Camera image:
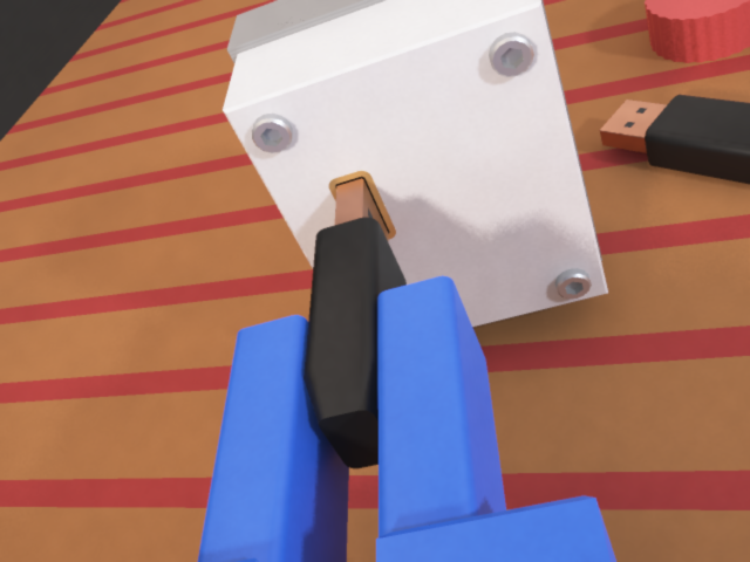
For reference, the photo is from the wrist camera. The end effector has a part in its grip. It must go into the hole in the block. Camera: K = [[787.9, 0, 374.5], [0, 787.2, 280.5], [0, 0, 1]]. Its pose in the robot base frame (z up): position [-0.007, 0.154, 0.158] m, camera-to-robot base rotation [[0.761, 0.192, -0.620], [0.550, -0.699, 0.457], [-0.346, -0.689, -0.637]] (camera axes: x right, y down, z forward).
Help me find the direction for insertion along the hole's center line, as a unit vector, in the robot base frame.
[-0.59, 0.81, 0.00]
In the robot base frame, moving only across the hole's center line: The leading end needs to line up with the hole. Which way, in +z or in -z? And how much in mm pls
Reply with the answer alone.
0 mm
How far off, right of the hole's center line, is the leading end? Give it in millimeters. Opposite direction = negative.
0
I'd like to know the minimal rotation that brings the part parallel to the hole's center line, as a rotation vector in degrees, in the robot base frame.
[0, 0, 0]
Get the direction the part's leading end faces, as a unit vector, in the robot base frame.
[-0.59, 0.81, 0.00]
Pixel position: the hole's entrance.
x=363, y=209
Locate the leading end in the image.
x=363, y=210
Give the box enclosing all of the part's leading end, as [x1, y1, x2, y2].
[336, 177, 388, 240]
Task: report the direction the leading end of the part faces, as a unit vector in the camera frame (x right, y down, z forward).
[0.00, -0.68, 0.73]
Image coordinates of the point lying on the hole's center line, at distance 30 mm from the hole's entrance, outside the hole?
x=361, y=347
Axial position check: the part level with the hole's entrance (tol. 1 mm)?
yes
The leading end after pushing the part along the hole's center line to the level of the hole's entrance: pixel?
x=363, y=209
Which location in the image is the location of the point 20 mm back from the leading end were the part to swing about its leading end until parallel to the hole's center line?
x=361, y=296
